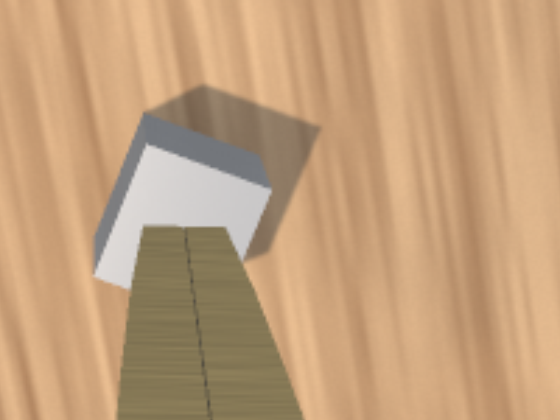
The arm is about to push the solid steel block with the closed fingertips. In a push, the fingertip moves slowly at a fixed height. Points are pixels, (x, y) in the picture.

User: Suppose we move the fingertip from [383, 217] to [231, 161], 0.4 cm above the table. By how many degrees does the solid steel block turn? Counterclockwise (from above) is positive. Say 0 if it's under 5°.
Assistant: 28
